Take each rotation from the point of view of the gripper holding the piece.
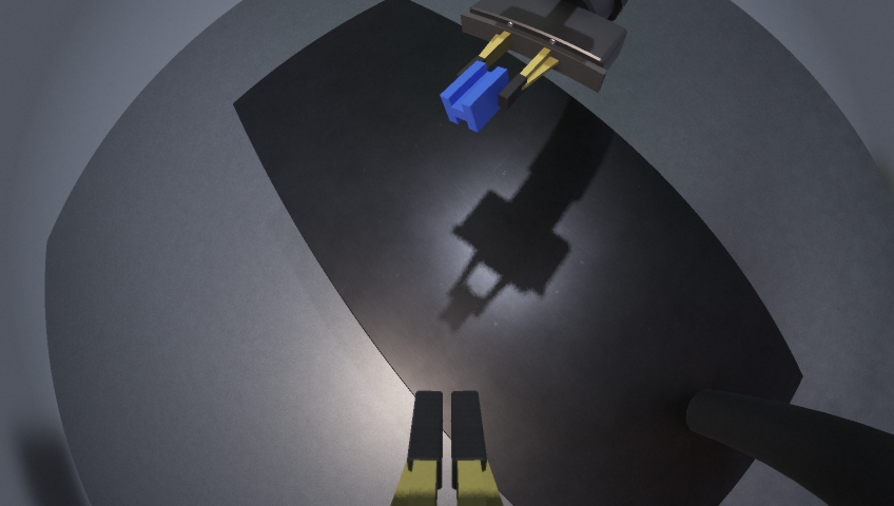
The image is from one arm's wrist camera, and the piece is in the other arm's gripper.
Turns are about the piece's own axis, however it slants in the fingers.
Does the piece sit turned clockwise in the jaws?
yes
